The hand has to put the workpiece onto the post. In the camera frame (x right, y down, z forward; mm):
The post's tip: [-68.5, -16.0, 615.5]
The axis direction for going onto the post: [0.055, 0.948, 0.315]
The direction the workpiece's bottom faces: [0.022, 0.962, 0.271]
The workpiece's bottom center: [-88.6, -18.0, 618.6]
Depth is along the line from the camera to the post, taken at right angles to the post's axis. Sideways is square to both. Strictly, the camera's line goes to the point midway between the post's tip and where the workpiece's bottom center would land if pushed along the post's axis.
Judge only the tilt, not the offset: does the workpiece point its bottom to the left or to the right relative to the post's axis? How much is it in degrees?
2° left

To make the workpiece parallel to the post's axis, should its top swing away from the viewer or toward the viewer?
toward

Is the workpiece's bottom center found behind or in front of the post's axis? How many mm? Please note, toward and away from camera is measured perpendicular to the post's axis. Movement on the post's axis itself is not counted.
6.5 mm behind

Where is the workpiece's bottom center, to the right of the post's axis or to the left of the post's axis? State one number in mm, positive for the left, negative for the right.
+19.2
